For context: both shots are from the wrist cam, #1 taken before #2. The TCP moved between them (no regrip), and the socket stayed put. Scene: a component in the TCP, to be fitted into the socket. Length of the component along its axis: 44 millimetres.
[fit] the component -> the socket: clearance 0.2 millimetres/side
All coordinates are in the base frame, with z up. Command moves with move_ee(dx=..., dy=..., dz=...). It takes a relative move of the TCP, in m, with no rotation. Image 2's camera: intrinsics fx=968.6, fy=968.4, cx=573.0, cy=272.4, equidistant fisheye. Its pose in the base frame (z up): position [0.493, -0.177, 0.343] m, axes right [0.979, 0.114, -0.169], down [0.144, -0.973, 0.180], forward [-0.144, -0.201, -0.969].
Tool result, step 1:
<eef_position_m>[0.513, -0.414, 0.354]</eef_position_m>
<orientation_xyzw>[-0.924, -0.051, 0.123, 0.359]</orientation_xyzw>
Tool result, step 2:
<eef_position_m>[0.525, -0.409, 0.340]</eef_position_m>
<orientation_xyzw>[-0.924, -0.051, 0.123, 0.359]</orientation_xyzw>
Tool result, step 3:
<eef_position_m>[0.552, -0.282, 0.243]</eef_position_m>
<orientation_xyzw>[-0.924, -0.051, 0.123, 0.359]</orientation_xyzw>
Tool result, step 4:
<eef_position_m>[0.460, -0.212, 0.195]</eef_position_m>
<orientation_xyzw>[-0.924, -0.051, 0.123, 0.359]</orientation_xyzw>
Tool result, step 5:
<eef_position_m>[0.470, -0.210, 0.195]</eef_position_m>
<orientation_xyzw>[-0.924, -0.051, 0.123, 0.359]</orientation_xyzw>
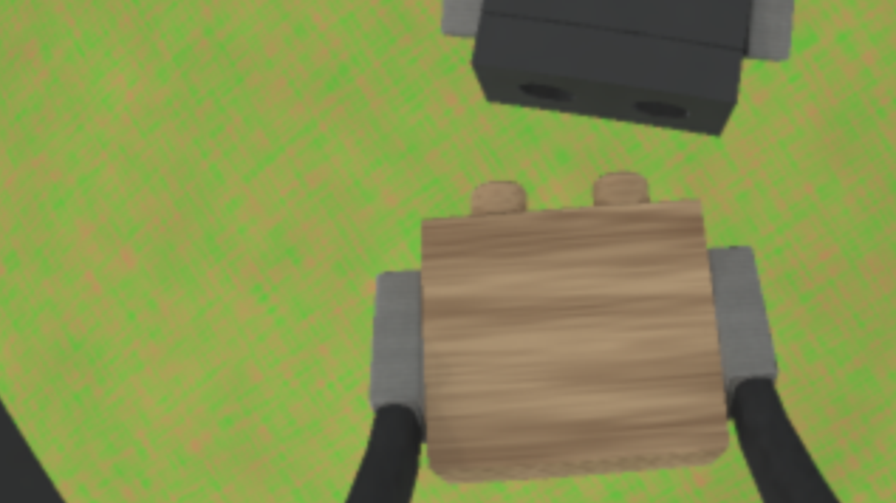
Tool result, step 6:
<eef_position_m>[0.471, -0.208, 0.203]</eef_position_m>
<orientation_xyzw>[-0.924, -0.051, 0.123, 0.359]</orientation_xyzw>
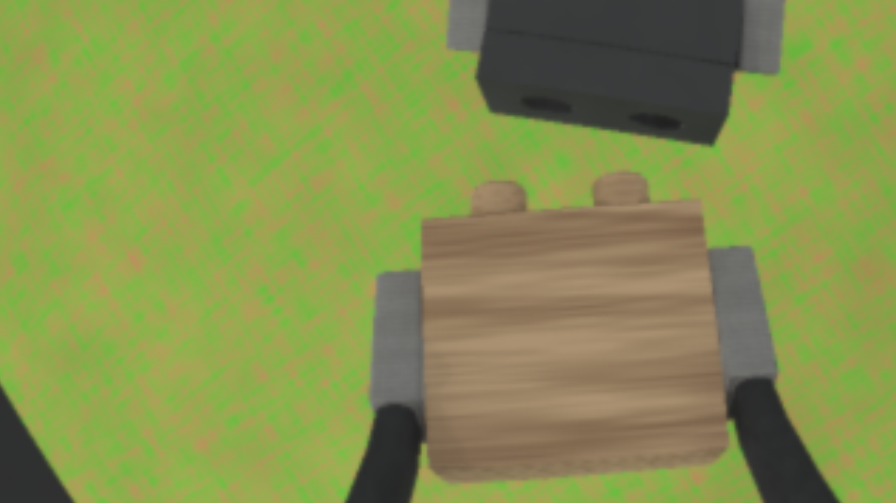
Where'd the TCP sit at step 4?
[0.460, -0.212, 0.195]
